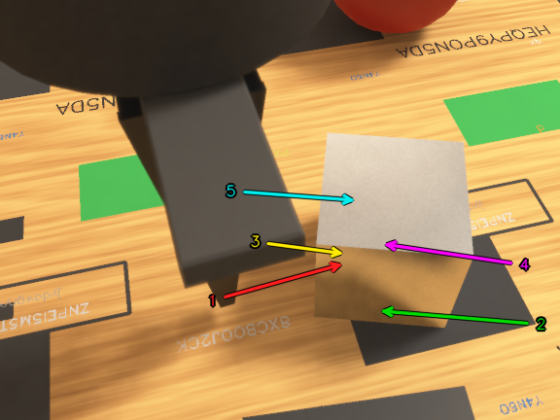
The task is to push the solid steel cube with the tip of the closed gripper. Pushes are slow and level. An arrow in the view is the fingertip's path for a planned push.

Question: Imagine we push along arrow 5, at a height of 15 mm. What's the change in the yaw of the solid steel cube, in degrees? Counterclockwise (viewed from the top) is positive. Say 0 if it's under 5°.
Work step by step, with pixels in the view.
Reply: The push goes from (244, 192) to (351, 200).
In the view, it goes mostly right.
The center of mass is at (386, 231). Projected to the push's height, it's at (384, 245).
The push's line passes above the center of mass.
Pushing right, above the center of mass, turns it clockwise.
Answer: -20
